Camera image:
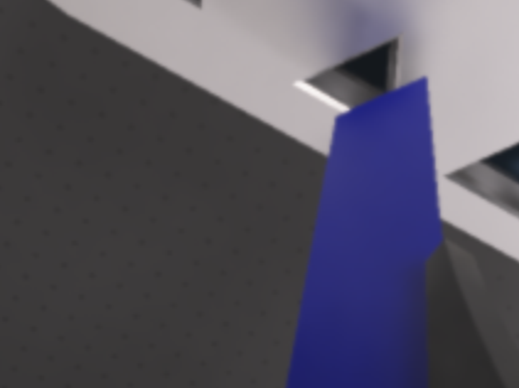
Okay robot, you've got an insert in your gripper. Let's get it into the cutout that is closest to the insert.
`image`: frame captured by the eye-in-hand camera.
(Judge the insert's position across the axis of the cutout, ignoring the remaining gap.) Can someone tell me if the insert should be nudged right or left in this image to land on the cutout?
It should be nudged left.

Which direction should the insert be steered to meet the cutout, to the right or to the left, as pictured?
It should be steered to the left.

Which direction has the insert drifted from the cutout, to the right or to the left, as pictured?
It has drifted to the right.

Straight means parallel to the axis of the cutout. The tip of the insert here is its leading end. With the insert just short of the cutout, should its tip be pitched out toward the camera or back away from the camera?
Out toward the camera

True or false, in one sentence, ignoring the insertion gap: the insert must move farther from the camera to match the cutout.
False, it must not move farther from the camera.

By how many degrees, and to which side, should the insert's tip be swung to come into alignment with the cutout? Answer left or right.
3 degrees, left
